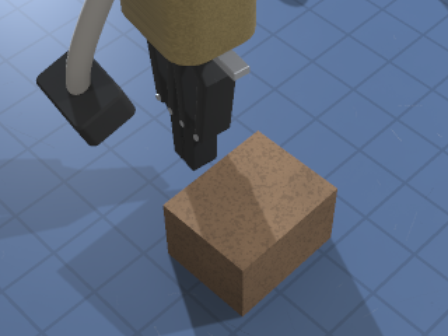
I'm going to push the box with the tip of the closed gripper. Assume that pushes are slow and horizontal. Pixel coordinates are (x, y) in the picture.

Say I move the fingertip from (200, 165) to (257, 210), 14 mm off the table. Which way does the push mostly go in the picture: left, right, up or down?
right

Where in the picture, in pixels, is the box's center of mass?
(250, 221)

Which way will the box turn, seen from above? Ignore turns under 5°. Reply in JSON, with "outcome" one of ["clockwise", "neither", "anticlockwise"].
{"outcome": "clockwise"}
